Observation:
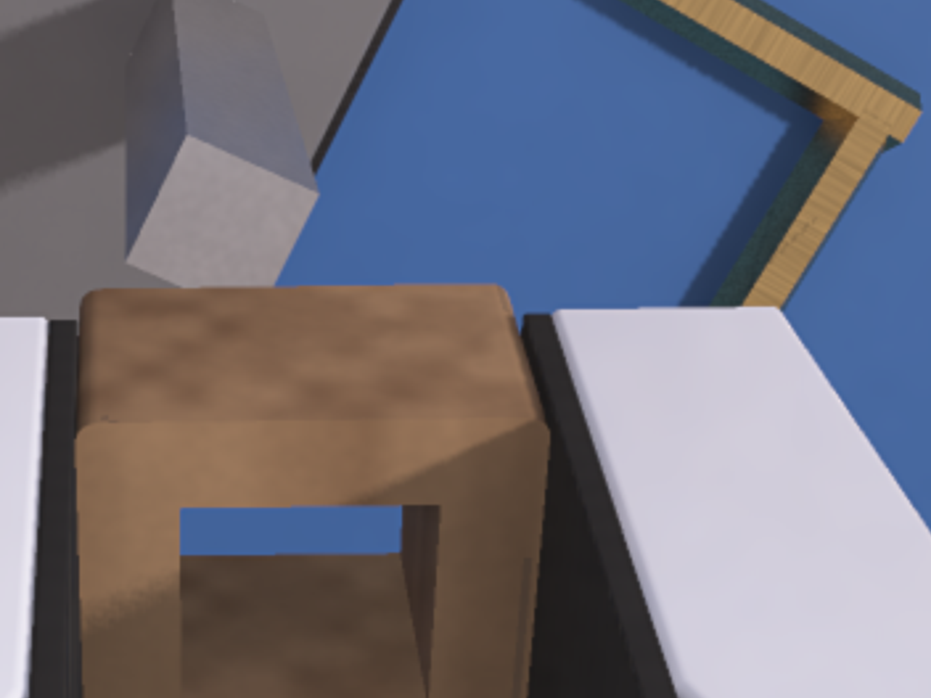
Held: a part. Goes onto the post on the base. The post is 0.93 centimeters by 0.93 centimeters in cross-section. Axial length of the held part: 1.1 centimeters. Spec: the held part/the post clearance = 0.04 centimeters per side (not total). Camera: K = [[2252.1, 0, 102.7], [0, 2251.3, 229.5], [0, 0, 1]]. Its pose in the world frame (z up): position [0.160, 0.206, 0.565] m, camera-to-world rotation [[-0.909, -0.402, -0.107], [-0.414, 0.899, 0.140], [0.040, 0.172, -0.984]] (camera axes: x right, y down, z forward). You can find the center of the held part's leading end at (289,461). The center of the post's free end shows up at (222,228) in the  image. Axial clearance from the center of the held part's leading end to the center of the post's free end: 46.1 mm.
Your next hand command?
Swing the part's tail end 12° toward the viewer, pivoting on its leading end. Twist it 26° clockwise, as seen from its tail end. Shift the part 2 mm to the left and 3 mm away from the viewer. Then push it straight on.
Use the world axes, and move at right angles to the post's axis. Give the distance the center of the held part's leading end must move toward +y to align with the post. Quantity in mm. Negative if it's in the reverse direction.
+3
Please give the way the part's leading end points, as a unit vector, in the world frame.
[0.09, -0.31, -0.95]
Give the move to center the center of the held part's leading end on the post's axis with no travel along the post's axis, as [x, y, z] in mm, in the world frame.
[-0.2, 2.9, -0.4]
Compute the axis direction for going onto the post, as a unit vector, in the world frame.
[0.00, -0.12, -0.99]
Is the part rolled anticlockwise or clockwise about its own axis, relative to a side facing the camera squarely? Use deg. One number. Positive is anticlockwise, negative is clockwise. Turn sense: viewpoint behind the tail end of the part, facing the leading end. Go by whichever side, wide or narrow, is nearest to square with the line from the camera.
-7
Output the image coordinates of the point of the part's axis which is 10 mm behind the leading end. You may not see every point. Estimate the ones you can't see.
(306,602)
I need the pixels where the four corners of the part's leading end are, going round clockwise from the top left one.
(79,285), (509,279), (483,622), (88,627)
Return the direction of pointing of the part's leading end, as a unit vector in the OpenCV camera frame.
[0.01, -0.48, 0.88]
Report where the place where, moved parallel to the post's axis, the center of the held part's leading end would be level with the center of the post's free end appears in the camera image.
(239,186)
